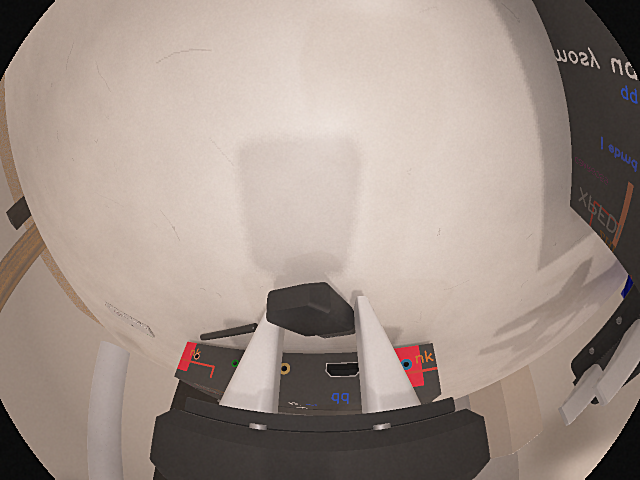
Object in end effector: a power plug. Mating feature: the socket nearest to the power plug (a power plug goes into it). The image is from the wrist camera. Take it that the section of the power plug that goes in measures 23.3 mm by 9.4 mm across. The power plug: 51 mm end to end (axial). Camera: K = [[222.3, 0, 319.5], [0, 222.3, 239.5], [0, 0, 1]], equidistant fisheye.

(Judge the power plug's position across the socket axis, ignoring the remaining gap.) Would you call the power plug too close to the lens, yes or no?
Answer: No
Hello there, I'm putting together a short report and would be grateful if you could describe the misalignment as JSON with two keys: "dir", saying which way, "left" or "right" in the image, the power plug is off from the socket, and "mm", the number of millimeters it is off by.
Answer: {"dir": "right", "mm": 6.2}
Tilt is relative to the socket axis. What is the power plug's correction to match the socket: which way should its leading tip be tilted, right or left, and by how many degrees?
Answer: Left, 15 degrees
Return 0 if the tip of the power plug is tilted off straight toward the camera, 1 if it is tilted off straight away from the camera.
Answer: 1
